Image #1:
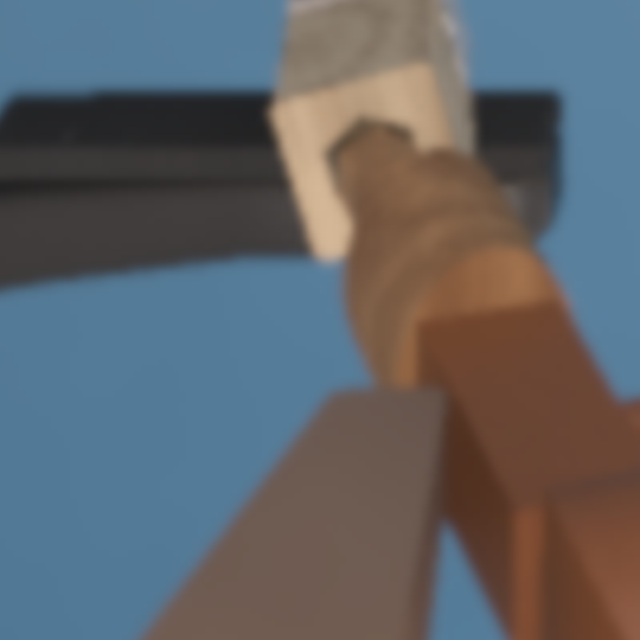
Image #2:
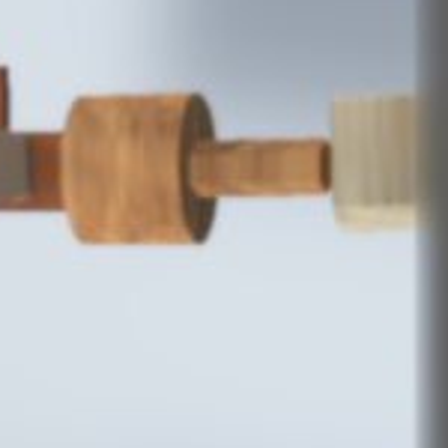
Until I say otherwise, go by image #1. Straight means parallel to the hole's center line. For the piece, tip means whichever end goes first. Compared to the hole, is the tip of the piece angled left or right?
Left.
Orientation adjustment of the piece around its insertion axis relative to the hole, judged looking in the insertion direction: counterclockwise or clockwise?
counterclockwise
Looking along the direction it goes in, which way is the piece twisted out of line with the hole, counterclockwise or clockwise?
It's twisted 16° clockwise out of line.
